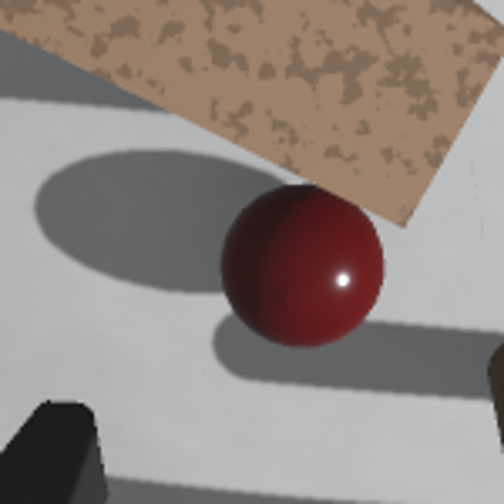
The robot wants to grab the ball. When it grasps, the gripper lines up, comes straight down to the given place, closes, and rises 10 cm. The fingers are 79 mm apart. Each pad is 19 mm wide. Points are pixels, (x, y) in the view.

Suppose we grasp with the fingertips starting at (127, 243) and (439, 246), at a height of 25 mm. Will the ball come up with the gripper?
Yes
